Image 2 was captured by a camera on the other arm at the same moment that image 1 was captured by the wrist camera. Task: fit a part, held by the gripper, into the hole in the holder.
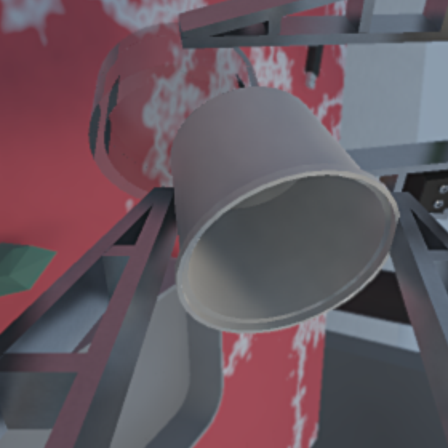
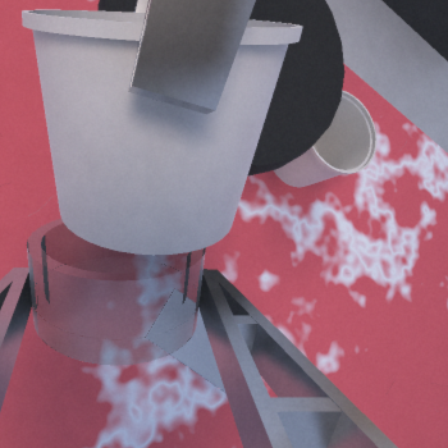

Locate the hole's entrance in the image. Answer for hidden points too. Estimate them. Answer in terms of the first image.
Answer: x=183, y=143
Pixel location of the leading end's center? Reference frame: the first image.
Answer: x=247, y=152
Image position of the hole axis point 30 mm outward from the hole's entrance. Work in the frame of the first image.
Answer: x=188, y=220
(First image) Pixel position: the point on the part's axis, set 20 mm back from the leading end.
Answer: x=270, y=205
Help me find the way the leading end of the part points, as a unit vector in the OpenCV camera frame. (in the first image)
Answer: [-0.34, -0.63, 0.70]
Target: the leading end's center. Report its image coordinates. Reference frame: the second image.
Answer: x=146, y=209
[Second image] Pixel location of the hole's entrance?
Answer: x=116, y=239
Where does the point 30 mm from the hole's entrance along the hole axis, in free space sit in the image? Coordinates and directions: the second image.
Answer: x=118, y=125
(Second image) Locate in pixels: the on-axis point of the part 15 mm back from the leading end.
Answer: x=151, y=143
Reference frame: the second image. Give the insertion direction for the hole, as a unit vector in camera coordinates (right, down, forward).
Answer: [-0.03, 0.90, 0.44]
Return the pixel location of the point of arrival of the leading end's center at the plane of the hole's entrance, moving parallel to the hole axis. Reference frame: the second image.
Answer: x=143, y=264
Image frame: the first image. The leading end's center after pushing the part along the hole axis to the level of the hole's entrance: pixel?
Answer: x=240, y=122
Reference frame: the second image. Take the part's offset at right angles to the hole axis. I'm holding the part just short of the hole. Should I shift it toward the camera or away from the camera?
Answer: I should shift it away from the camera.
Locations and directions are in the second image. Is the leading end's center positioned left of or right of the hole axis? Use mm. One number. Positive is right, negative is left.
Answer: +7.0
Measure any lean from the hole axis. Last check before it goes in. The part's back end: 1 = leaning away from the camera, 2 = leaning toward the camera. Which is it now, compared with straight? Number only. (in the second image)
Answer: 2
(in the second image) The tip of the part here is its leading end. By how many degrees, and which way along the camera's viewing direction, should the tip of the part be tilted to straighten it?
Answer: 8° toward the camera
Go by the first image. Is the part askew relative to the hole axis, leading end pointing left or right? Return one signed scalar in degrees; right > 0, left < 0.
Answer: -8
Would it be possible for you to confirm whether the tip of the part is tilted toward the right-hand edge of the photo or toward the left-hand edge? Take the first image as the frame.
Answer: It is tilted toward the left-hand edge.
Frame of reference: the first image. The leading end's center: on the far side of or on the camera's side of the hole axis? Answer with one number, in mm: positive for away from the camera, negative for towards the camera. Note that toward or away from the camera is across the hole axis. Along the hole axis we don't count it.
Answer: -4.9
